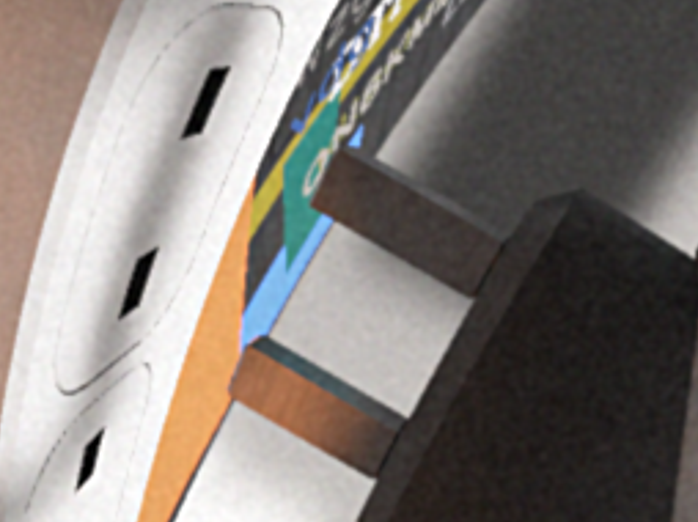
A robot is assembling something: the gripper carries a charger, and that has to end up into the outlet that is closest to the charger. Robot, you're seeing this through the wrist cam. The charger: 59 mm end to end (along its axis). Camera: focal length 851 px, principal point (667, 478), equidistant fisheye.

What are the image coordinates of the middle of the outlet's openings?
(168, 195)
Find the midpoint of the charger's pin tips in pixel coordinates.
(280, 271)
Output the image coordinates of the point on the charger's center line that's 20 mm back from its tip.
(450, 369)
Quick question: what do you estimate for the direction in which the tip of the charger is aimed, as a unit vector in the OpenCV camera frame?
[-0.84, -0.49, -0.25]
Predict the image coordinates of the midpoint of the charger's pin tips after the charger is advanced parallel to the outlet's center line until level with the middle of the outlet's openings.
(144, 201)
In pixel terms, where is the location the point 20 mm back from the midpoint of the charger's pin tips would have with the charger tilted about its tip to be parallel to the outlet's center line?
(454, 360)
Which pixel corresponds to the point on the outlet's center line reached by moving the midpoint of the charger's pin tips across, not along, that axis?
(297, 261)
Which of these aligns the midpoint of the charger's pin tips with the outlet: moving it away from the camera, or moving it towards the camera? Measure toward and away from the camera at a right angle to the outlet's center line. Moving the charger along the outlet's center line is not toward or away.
away
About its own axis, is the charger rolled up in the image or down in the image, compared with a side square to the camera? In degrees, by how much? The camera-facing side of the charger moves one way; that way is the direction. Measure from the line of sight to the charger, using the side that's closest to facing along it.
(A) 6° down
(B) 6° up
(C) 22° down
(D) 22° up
C
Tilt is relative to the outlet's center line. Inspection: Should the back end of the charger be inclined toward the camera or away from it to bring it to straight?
The back end should be inclined 4° away from the camera.
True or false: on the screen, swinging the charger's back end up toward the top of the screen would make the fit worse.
False
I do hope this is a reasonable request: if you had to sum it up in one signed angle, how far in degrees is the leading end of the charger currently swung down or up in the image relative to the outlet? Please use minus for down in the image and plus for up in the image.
+3°
